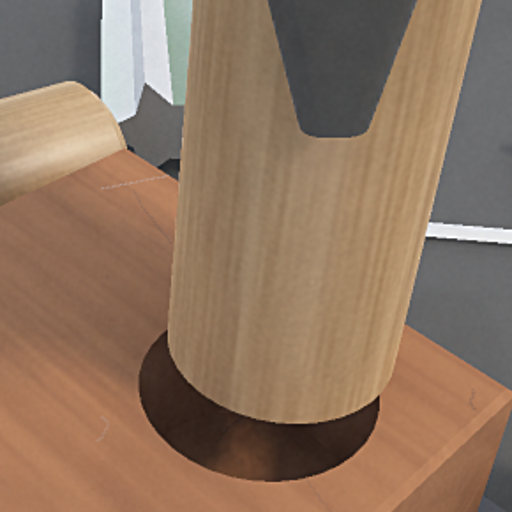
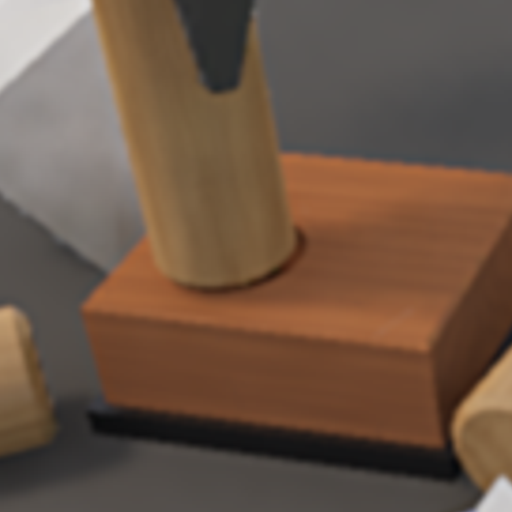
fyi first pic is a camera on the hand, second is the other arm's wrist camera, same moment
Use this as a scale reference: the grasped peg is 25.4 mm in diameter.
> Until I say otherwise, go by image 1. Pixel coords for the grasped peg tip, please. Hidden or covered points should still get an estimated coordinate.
(279, 352)
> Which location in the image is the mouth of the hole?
(259, 385)
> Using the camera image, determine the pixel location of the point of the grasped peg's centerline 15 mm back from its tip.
(295, 246)
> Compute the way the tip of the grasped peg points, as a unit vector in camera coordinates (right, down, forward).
[-0.08, 0.82, 0.56]
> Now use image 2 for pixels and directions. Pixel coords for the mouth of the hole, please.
(234, 251)
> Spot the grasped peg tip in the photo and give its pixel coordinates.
(227, 255)
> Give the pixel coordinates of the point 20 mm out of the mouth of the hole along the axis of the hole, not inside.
(213, 154)
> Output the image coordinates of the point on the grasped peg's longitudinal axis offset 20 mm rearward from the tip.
(205, 158)
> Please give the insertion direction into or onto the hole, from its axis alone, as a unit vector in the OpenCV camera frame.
[0.05, 0.78, 0.62]
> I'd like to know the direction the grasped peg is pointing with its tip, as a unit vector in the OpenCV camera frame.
[0.05, 0.77, 0.63]
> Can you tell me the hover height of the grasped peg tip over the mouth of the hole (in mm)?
1.8
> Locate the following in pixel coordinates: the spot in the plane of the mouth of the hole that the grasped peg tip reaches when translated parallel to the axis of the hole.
(229, 264)
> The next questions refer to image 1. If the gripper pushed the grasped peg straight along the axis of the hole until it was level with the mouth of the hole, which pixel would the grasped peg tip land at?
(277, 363)
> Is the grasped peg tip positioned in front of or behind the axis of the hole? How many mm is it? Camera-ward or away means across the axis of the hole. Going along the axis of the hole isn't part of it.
3.8 mm behind
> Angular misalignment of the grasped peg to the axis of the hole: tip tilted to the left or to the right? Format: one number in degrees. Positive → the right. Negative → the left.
0
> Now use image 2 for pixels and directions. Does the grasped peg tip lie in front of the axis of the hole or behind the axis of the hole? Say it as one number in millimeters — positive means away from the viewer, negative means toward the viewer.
-4.0
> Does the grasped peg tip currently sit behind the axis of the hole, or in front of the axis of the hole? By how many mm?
4.0 mm in front
